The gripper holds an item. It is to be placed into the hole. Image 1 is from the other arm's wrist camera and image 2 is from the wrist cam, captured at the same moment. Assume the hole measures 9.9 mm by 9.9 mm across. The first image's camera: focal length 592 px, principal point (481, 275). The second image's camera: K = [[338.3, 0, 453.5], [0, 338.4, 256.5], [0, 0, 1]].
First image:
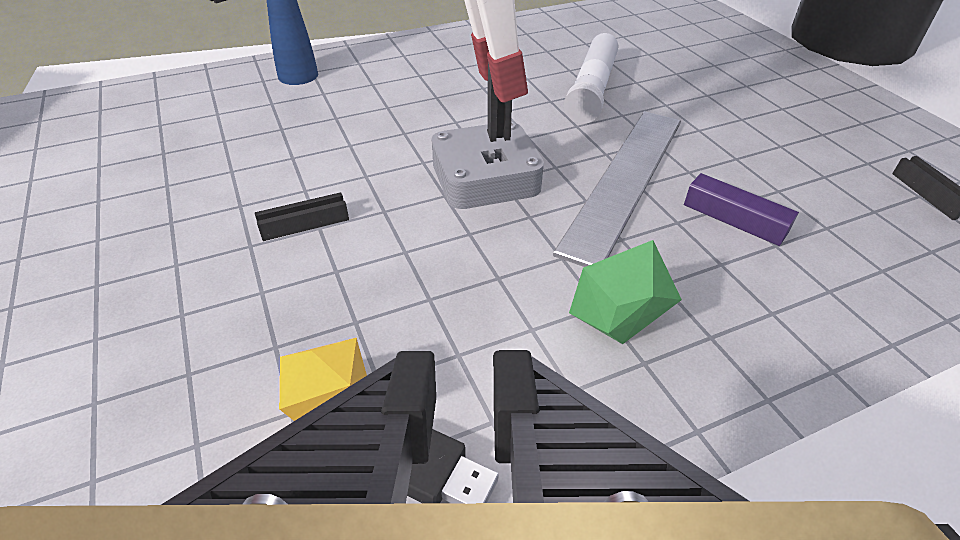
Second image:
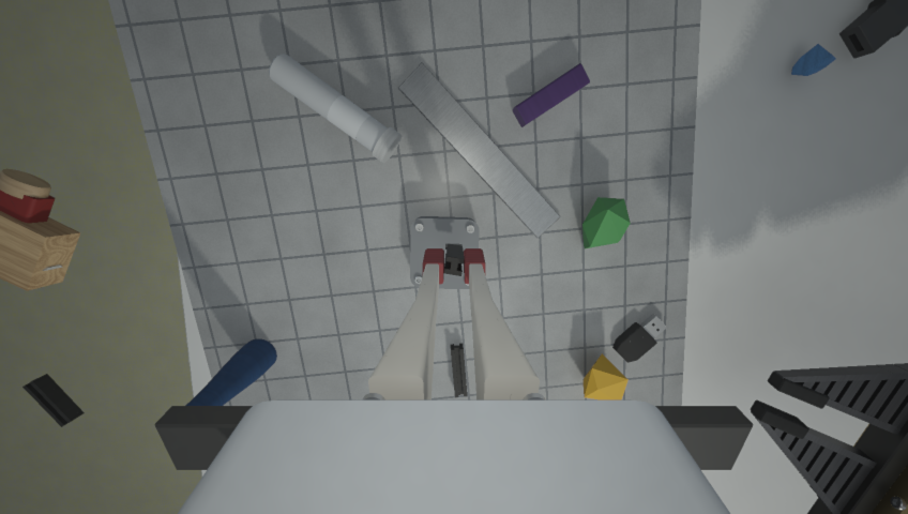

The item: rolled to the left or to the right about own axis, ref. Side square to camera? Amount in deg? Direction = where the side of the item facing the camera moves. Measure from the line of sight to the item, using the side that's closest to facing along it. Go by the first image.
11° right

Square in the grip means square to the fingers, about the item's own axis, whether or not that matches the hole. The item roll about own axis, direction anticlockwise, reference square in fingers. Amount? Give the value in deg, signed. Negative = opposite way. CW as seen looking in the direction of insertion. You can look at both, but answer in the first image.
-10
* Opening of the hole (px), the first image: (494, 156)
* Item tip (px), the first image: (498, 136)
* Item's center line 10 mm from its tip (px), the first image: (499, 115)
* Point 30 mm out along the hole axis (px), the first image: (496, 93)
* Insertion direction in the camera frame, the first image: [-0.01, 0.71, 0.71]
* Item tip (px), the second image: (453, 251)
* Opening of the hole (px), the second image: (453, 251)
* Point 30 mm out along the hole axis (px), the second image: (454, 262)
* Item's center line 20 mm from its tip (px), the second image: (453, 259)
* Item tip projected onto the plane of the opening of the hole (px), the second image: (453, 248)
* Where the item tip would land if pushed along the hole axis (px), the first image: (498, 155)

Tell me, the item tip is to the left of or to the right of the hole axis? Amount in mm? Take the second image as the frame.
0.1 mm left
